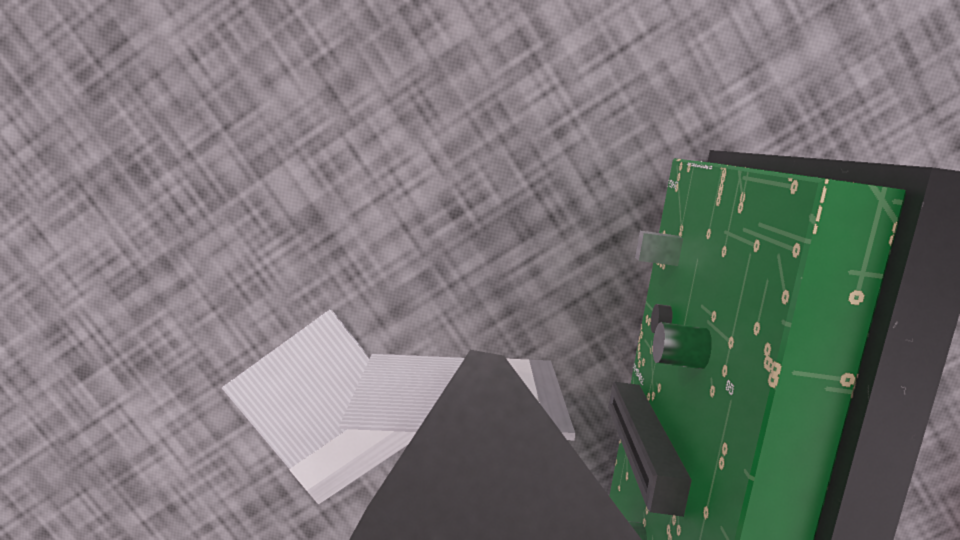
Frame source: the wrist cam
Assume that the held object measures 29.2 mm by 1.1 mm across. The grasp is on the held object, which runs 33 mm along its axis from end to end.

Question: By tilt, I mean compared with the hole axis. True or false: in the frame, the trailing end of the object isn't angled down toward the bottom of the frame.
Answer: False
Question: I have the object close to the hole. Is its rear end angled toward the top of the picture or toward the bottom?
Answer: Bottom
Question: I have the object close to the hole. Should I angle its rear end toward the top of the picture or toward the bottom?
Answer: Top
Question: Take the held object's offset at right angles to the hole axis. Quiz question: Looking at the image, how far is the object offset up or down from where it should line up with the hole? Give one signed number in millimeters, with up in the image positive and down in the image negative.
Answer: +5.1 mm
